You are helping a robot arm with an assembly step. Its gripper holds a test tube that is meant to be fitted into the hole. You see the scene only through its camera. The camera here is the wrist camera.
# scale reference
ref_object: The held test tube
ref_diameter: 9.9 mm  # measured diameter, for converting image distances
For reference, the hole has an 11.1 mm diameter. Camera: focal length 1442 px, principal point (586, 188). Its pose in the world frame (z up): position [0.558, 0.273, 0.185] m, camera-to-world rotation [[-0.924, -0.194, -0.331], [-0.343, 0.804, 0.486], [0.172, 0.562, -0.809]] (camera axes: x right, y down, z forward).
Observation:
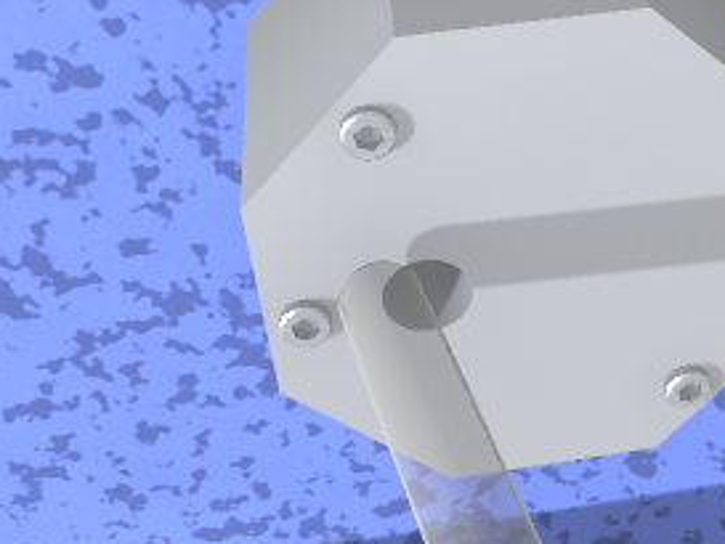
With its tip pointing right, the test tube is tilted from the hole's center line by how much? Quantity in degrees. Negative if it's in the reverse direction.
-10
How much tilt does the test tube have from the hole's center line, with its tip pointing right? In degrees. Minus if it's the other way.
-10
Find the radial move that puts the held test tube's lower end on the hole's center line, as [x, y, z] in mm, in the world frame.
[-7.4, 3.2, 0.0]
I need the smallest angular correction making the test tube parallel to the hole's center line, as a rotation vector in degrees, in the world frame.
[-6, 9, 0]
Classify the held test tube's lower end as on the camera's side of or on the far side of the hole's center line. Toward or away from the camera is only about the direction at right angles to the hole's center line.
Camera's side
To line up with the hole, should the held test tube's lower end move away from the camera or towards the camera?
Away
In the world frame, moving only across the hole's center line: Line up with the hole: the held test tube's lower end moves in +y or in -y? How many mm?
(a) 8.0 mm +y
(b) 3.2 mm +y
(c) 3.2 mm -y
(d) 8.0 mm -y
b
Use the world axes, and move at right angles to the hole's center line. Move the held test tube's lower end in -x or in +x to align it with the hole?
-x
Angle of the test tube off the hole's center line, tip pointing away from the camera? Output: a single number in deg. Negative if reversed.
3
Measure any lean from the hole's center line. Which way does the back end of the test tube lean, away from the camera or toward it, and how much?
Toward the camera, 3 degrees.
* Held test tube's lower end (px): (378, 293)
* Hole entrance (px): (427, 296)
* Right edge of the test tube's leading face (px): (415, 285)
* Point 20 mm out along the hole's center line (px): (442, 407)
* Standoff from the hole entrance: 5.5 mm
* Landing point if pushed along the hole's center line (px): (375, 264)
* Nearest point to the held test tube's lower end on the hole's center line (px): (431, 324)
